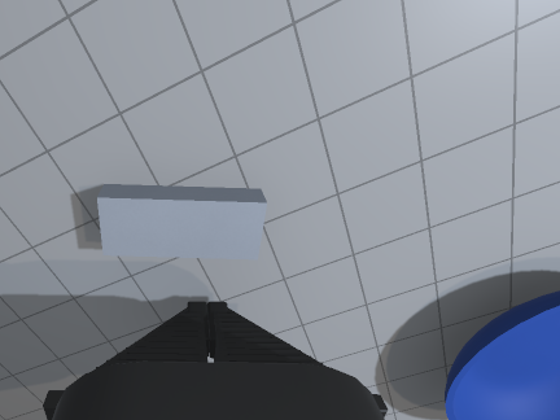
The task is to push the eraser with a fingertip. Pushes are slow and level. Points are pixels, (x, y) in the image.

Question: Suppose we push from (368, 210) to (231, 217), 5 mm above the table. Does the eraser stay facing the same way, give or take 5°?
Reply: Yes
